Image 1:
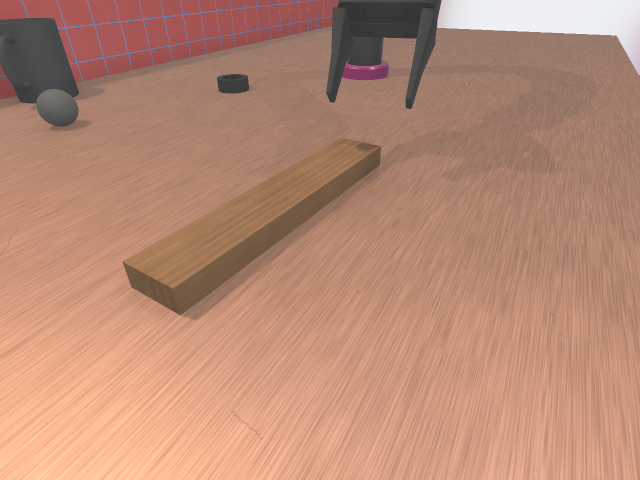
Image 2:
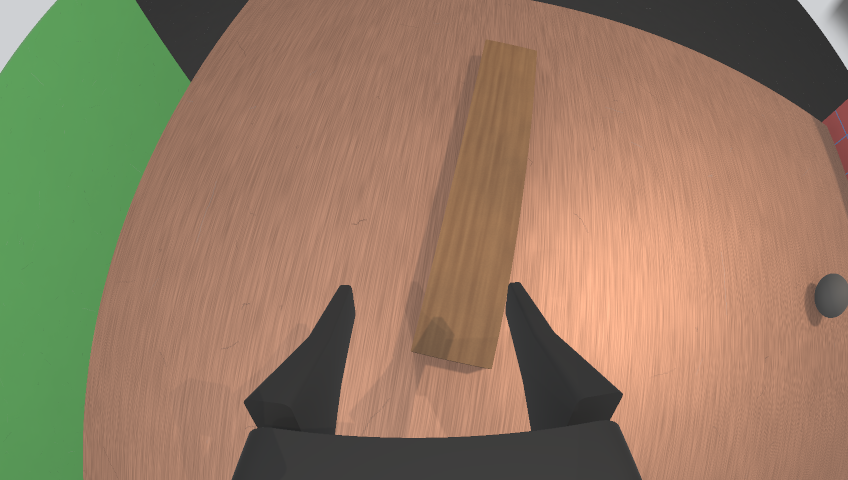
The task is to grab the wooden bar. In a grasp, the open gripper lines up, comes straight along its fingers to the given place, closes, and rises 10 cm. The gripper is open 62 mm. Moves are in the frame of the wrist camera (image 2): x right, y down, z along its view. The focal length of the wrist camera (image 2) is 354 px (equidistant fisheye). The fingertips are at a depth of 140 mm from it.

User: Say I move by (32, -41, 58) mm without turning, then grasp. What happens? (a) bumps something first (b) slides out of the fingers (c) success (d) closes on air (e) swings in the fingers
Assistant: c

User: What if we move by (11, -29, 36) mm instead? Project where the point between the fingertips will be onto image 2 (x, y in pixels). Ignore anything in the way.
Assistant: (450, 229)

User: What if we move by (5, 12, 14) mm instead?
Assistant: (441, 321)
